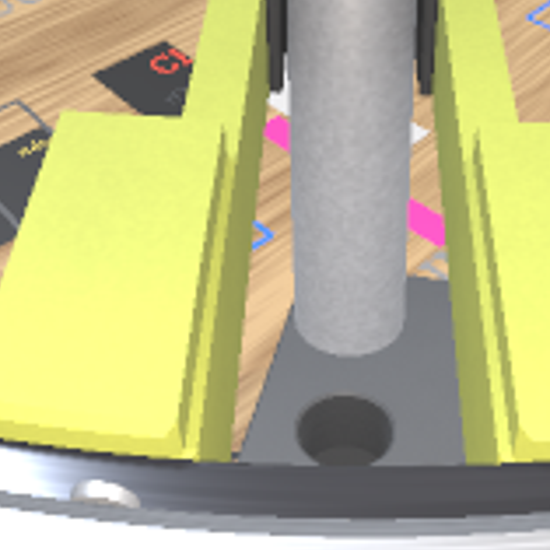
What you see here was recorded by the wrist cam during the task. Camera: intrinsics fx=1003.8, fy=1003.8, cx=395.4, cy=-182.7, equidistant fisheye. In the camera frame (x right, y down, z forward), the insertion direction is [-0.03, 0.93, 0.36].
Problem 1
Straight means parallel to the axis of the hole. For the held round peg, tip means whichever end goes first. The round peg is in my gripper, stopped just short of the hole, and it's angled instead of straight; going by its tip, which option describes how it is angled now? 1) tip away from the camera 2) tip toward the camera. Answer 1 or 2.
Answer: 2
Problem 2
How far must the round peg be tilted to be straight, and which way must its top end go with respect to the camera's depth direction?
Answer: 6 degrees, top end toward the camera
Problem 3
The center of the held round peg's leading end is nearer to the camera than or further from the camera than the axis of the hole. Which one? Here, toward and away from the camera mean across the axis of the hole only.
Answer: Nearer
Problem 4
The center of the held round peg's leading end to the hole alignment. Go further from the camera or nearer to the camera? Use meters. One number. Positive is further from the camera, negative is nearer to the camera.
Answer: 0.004
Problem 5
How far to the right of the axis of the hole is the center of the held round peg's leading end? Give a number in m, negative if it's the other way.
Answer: 0.001
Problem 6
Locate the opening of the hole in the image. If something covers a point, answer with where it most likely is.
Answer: (345, 429)
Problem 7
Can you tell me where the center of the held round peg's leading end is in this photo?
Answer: (349, 318)
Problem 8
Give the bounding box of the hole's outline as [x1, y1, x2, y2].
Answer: [297, 393, 392, 467]
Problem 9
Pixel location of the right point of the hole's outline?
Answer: (392, 429)
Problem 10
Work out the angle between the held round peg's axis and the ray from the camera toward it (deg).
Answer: 47°
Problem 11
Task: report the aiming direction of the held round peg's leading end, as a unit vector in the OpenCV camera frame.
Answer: [-0.03, 0.97, 0.25]
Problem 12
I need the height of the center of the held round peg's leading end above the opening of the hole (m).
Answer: 0.042 m
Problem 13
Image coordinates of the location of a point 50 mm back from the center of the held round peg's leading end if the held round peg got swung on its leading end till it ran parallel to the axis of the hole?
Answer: (351, 95)
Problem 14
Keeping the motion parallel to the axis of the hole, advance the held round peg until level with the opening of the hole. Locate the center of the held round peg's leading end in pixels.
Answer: (348, 445)
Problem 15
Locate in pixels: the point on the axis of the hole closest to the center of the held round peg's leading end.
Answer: (345, 301)
